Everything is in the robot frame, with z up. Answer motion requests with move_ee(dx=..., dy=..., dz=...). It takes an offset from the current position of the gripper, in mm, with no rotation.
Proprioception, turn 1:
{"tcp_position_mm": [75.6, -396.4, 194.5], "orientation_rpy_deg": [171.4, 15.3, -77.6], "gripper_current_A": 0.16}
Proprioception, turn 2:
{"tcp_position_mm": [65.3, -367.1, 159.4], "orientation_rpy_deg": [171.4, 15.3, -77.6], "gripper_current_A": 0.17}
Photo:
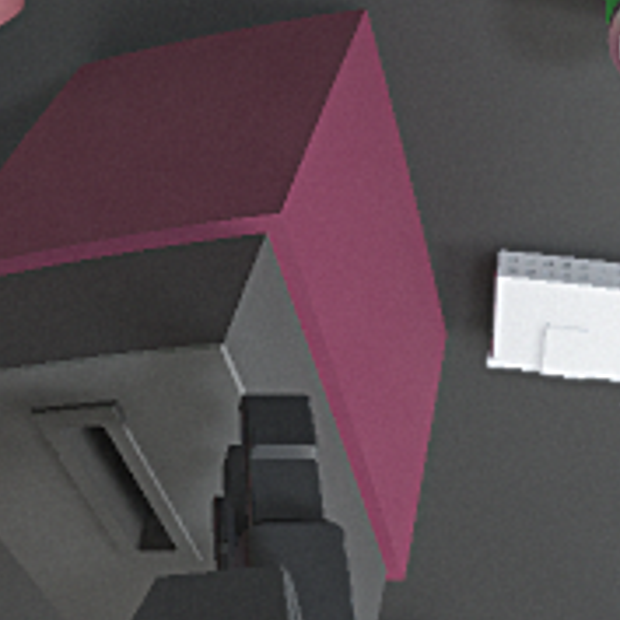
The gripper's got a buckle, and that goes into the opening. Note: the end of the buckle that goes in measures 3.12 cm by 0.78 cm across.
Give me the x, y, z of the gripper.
[65.3, -367.1, 159.4]
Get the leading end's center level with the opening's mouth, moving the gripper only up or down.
move_ee(dx=0.0, dy=0.0, dz=-14.5)
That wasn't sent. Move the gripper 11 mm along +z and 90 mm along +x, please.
move_ee(dx=90.0, dy=0.0, dz=11.0)
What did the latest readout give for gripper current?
0.17 A
